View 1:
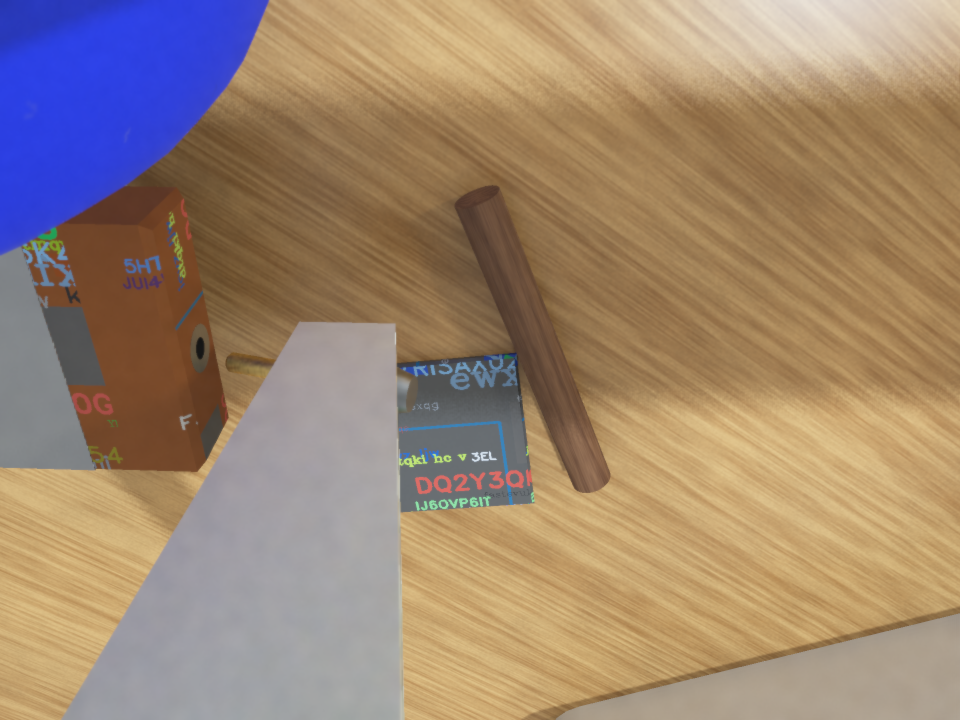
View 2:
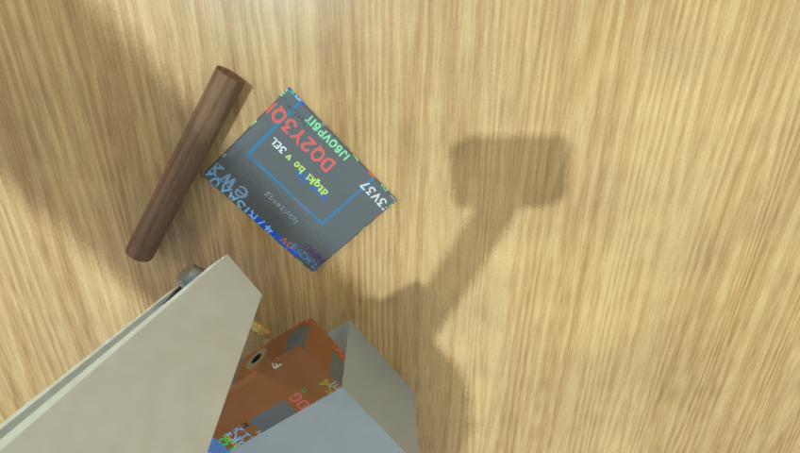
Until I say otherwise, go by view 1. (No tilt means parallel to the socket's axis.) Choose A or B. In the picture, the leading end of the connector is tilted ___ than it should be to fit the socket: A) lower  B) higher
B
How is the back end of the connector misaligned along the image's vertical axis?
Tilted down
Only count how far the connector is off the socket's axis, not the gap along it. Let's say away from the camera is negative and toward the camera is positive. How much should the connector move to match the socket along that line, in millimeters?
+7.3 mm
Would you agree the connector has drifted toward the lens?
No
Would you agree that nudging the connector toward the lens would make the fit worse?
No
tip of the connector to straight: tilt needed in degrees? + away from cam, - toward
-9.6°
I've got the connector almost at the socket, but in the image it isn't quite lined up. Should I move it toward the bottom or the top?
top
